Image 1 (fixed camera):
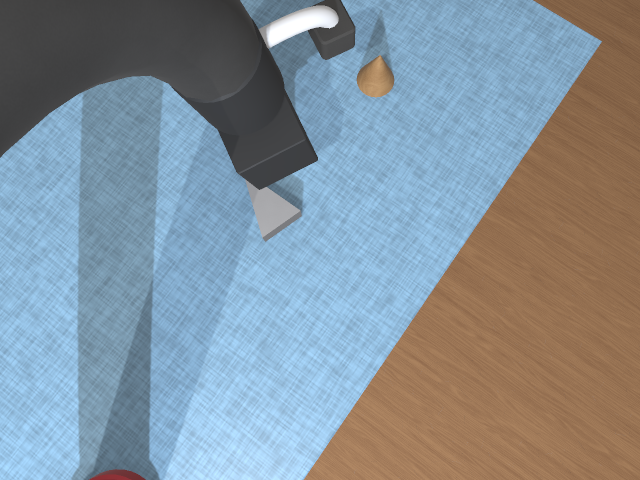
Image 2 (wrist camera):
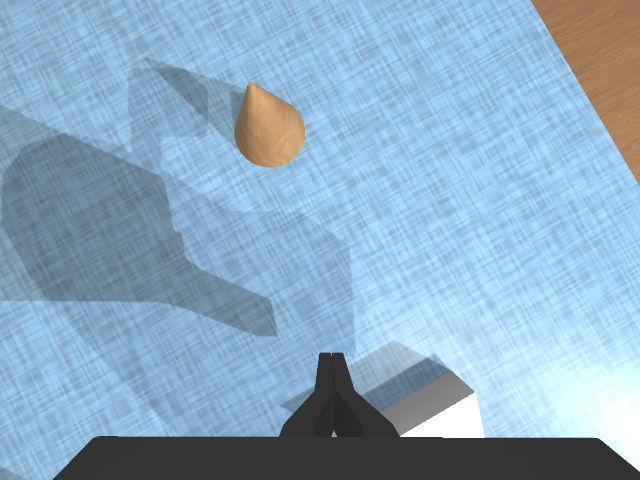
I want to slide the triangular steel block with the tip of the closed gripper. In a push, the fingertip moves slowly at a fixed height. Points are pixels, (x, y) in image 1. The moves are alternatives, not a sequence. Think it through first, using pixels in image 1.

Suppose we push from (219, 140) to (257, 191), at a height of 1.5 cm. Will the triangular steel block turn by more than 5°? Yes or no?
Center of mass: (269, 208)
The line of the push goes through the center of mass.
That leaves almost no lever to turn it.
Answer: No

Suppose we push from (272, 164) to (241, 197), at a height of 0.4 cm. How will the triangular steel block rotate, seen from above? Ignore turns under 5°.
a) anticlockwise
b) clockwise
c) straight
Center of mass: (269, 208)
Looking along the push, its line passes 3.3 cm right of the center of mass.
Pushing on the right turns it counterclockwise.
Answer: a

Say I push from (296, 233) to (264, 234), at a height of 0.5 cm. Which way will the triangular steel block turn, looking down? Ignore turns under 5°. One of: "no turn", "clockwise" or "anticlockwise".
Center of mass: (269, 208)
Looking along the push, its line passes 2.6 cm left of the center of mass.
Pushing on the left turns it clockwise.
Answer: clockwise

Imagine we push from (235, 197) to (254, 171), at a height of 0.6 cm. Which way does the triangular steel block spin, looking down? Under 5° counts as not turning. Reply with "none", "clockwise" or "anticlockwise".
Center of mass: (269, 208)
Looking along the push, its line passes 3.9 cm left of the center of mass.
Pushing on the left turns it clockwise.
Answer: clockwise

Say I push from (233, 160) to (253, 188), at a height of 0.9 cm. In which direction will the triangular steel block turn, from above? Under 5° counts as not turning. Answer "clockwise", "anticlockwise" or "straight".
Center of mass: (269, 208)
Looking along the push, its line passes 0.1 cm right of the center of mass.
That leaves almost no lever to turn it.
Answer: straight
